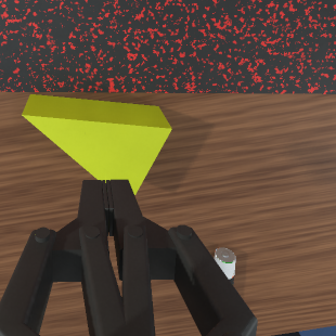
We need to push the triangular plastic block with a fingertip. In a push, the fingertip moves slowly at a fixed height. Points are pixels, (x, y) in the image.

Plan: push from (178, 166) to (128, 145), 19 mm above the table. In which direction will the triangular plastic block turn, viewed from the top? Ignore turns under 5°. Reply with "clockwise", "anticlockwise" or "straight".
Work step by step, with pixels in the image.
In the image, it goes mostly left.
The center of mass is at (106, 137).
The push's line passes through the center of mass.
Pushing left, through the center of mass, slides it with almost no turn.
Answer: straight
